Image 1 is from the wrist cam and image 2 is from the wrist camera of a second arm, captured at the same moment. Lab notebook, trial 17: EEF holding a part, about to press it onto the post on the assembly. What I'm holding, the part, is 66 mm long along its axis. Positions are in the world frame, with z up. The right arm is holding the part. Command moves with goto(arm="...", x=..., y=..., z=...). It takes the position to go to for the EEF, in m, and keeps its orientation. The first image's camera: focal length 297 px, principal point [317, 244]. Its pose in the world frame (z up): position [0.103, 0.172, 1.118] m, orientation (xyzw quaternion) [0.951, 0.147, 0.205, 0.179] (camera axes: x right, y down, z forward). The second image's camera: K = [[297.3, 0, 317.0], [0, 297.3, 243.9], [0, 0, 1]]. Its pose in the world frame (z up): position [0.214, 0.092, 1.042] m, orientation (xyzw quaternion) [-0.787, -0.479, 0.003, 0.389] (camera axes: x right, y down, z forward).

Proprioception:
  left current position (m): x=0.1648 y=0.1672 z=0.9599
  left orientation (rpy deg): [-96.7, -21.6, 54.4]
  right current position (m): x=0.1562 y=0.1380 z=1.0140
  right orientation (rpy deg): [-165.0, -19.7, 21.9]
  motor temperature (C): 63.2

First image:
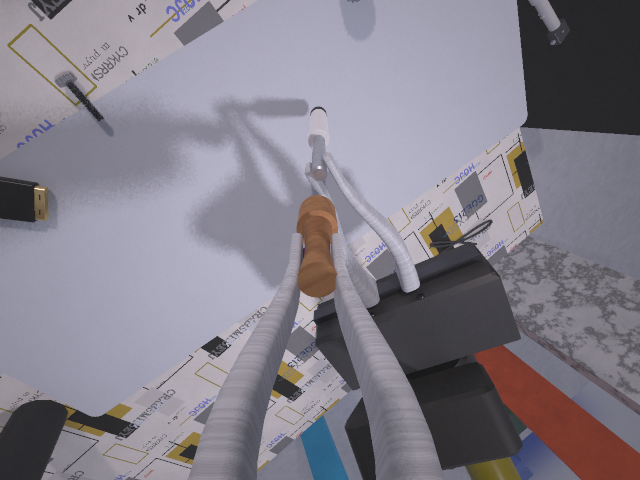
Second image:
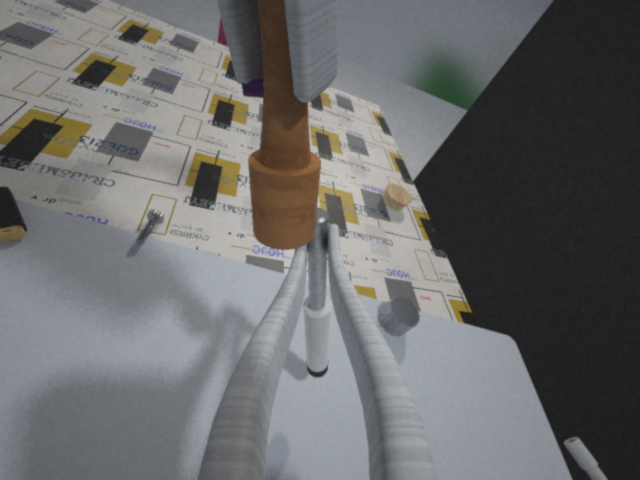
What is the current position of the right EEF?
x=0.1562 y=0.1380 z=1.0140
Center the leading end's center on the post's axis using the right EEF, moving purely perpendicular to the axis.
goto(arm="right", x=0.1493, y=0.1551, z=1.0173)
